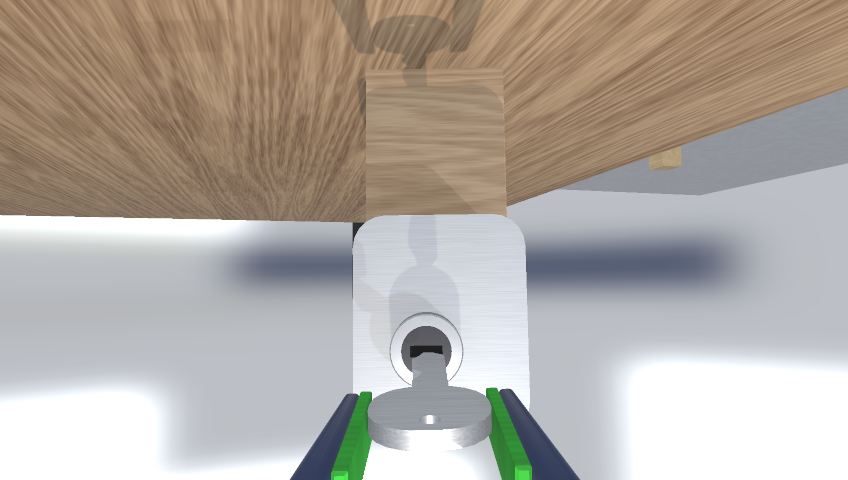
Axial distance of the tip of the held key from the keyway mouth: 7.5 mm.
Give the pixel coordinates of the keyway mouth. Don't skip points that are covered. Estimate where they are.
(426, 351)
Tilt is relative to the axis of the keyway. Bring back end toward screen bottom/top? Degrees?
Toward screen top, 7°
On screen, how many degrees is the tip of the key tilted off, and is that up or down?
7°, up
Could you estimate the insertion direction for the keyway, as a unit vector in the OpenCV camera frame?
[0.01, 0.09, 1.00]
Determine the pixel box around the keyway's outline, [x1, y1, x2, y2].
[410, 345, 442, 357]
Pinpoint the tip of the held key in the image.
(427, 357)
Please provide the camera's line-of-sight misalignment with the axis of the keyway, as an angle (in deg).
7°
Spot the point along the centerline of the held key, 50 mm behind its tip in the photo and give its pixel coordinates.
(430, 431)
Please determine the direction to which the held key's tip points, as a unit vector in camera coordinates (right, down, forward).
[0.00, -0.04, 1.00]
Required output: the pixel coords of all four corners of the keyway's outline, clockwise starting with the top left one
(410, 345), (442, 345), (442, 357), (410, 357)
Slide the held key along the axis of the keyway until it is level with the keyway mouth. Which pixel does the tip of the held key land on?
(427, 353)
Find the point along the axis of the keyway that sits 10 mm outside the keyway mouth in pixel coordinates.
(426, 356)
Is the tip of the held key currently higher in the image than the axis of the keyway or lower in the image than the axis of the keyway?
Lower
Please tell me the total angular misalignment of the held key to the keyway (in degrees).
7°
